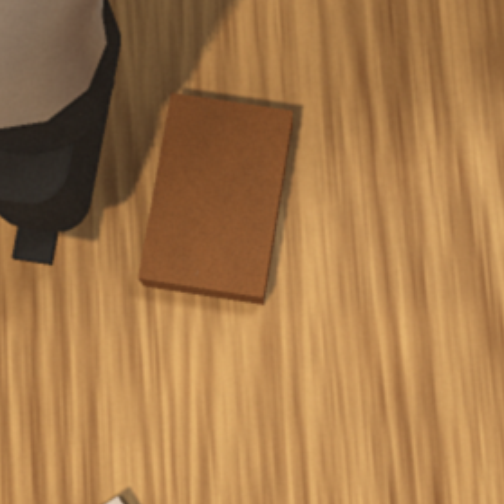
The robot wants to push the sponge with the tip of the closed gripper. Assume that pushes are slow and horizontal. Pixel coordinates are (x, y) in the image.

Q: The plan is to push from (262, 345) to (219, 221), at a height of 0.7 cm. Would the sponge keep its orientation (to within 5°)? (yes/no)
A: yes
